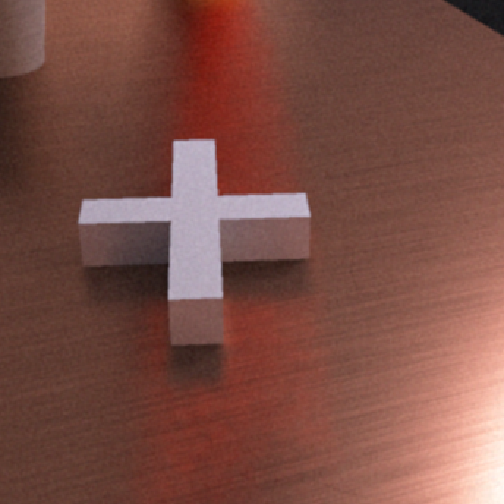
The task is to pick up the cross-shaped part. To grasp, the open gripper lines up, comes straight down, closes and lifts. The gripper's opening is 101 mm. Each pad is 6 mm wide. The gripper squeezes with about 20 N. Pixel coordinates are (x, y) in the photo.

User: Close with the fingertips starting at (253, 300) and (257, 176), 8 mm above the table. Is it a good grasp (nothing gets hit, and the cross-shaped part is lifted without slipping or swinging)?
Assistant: Yes.
